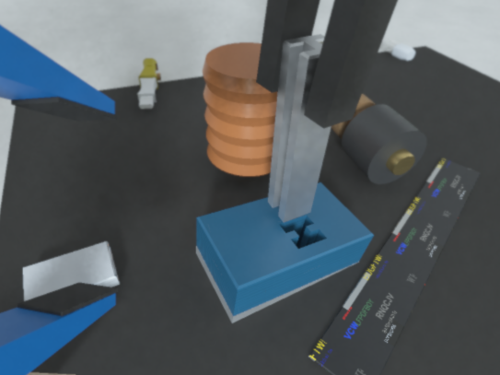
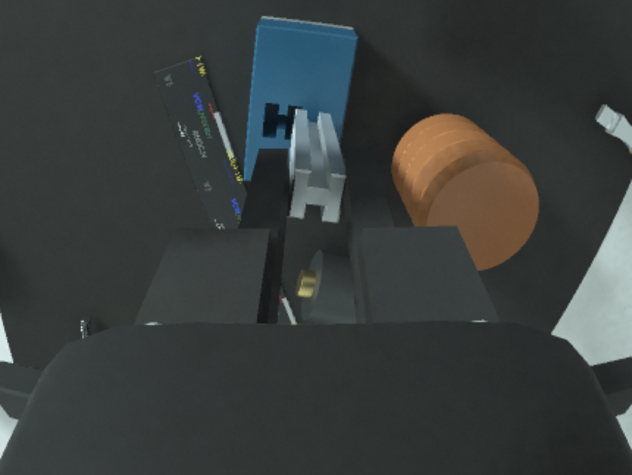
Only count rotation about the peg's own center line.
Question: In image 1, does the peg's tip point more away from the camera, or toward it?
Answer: Away
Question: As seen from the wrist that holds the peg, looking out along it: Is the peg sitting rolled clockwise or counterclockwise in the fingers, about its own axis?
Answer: Clockwise
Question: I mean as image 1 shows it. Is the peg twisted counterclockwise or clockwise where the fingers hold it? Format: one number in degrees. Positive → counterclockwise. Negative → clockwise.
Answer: -10
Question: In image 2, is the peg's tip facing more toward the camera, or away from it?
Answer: Away
